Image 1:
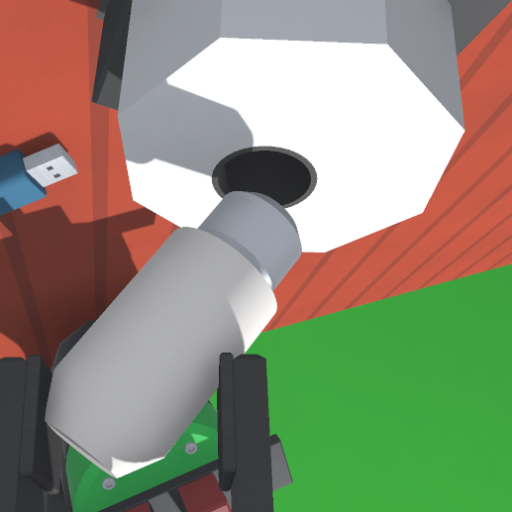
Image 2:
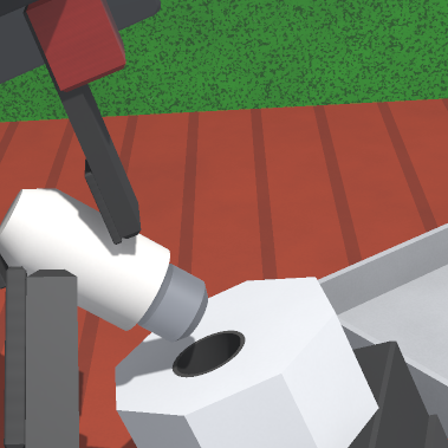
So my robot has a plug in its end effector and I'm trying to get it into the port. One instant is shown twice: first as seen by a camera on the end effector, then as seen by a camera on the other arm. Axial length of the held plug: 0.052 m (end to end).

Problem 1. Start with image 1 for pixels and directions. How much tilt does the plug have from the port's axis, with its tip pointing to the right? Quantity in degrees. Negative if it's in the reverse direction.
34
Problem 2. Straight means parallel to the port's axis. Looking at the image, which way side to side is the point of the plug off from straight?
Right
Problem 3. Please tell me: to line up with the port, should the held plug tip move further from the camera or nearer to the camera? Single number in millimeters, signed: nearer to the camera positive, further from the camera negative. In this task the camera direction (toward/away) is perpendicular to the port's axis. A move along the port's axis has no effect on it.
-2.2
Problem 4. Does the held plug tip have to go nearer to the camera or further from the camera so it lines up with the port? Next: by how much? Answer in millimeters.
2.2 mm further
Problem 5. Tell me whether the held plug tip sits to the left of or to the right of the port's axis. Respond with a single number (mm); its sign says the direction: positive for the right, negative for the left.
1.2
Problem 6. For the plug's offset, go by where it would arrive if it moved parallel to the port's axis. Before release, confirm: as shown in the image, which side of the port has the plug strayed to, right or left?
Right
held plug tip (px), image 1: (269, 217)
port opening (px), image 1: (264, 180)
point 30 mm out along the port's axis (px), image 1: (260, 328)
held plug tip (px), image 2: (195, 315)
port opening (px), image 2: (208, 353)
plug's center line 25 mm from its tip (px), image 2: (106, 268)
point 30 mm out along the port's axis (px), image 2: (155, 250)
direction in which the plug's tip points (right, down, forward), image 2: [0.87, 0.46, 0.19]
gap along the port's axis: 9.6 mm
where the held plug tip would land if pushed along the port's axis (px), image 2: (211, 347)
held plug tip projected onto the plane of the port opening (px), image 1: (270, 173)
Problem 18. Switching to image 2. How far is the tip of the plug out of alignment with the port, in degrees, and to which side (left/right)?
33 degrees, right
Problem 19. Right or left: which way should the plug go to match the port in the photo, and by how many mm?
Left, 1.3 mm
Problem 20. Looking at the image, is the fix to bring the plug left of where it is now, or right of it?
The fix is to bring it left.
